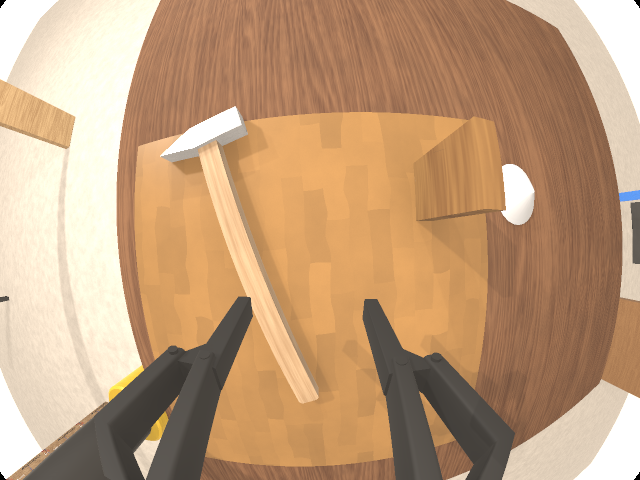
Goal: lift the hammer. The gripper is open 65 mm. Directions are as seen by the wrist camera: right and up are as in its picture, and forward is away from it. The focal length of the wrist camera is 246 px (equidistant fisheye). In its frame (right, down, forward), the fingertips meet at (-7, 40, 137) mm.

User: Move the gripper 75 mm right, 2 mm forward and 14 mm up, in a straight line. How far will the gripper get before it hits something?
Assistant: All the way
